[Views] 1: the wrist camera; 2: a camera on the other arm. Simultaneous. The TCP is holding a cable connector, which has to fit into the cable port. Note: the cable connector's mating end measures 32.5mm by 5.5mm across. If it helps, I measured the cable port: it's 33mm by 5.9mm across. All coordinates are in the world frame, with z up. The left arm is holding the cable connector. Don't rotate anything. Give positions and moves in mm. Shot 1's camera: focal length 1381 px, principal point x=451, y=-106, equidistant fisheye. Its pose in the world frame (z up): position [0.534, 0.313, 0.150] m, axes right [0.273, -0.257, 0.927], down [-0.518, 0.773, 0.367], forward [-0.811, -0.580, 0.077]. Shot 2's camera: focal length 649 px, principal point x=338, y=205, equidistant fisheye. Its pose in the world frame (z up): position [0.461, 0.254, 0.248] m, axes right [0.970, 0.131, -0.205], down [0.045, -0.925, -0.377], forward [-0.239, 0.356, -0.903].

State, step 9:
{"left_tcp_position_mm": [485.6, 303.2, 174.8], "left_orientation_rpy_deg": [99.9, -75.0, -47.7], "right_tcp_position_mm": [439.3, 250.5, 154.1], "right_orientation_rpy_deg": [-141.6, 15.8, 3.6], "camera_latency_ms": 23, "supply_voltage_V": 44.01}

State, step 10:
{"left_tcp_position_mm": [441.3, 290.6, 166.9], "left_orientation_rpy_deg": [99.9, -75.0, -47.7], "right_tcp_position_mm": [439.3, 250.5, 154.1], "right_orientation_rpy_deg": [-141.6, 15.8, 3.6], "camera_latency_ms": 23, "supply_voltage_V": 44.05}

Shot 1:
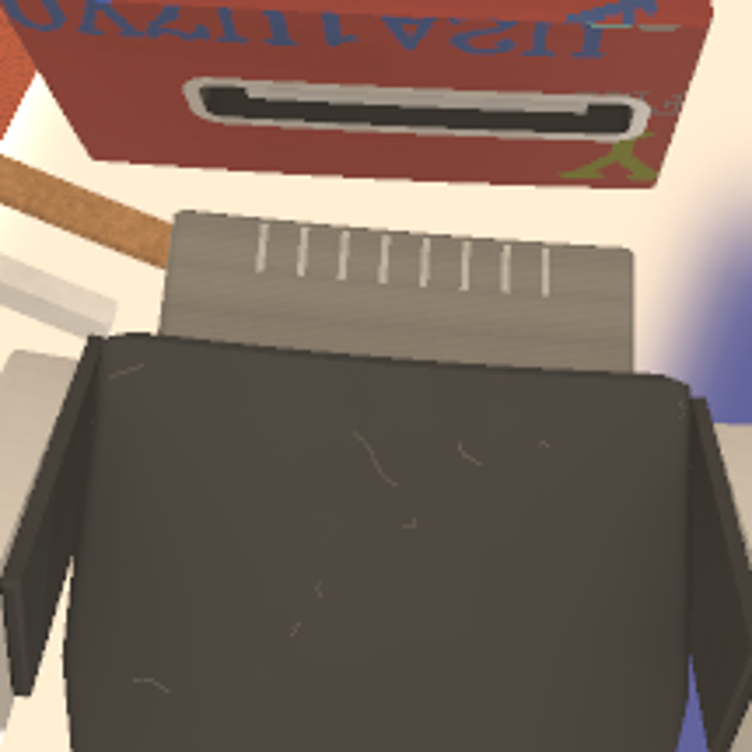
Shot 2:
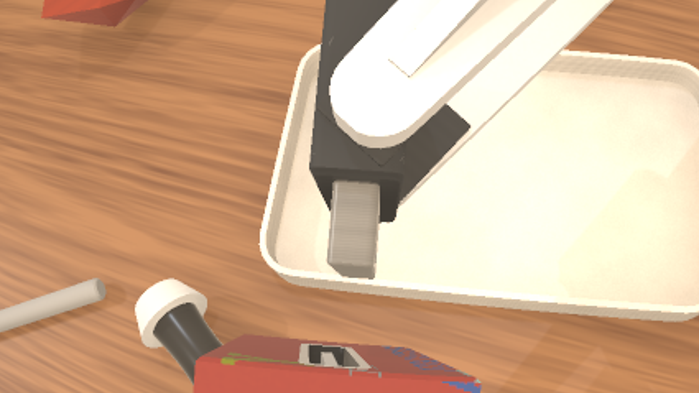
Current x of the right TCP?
439.3 mm
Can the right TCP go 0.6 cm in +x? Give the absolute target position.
[445.3, 250.5, 154.1]
